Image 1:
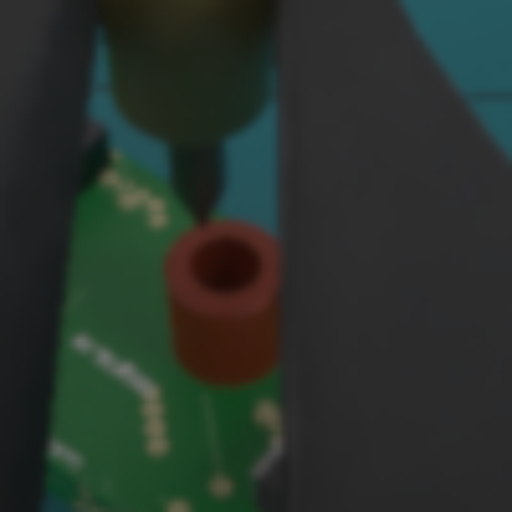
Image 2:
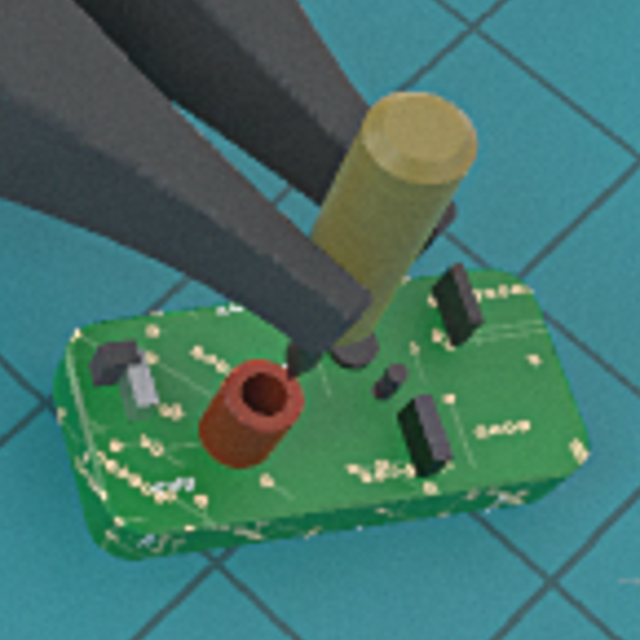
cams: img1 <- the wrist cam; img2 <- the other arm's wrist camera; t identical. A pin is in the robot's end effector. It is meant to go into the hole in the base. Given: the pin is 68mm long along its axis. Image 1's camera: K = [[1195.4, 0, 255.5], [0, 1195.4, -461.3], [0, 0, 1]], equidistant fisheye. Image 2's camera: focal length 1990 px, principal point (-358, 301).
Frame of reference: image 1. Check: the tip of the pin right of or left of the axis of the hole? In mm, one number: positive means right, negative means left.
-2.1

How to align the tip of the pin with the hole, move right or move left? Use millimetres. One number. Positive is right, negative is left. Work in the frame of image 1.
+2.1

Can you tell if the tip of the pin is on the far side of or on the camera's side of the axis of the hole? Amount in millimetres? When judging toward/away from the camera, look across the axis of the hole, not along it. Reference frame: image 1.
1.5 mm to the far side

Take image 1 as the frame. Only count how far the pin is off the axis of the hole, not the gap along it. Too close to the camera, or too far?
Too far.

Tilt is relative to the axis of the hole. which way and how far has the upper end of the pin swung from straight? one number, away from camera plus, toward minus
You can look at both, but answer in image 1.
-3.6°

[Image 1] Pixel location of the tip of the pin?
(201, 225)

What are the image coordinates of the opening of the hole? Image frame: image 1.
(225, 264)

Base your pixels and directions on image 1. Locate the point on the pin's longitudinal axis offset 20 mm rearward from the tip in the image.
(193, 105)

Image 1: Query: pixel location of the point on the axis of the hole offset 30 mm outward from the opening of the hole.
(219, 66)

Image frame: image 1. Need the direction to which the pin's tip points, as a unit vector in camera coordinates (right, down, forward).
[0.00, 0.90, 0.44]

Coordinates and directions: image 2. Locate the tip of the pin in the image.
(290, 378)

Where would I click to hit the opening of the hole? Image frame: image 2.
(264, 394)

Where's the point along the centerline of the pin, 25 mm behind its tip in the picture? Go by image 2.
(333, 298)

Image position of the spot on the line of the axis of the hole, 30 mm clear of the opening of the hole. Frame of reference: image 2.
(324, 309)

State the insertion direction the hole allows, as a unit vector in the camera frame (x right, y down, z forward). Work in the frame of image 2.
[0.01, 0.43, 0.90]

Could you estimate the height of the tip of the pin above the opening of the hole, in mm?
4.9

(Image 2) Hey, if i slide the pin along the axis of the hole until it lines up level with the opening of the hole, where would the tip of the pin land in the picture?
(280, 391)

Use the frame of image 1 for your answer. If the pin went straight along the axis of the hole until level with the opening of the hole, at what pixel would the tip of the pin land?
(203, 253)

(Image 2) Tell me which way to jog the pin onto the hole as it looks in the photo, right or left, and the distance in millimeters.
Left, 2.6 millimeters

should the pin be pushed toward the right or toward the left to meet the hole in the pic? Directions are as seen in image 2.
toward the left
